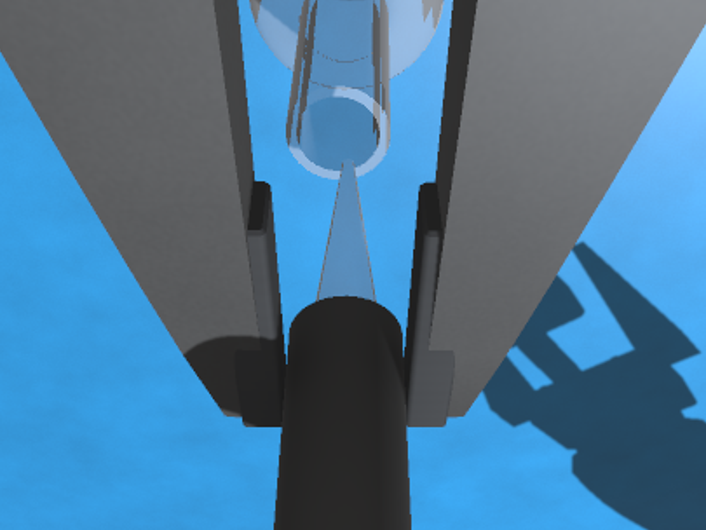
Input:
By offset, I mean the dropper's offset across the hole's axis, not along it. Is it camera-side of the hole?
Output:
No.
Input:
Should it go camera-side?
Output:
Yes.
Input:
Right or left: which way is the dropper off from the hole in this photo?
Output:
It's off to the right.
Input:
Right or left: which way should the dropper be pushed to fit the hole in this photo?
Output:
It should be pushed to the left.
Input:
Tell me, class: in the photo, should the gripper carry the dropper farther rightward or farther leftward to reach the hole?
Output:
It should carry it farther leftward.
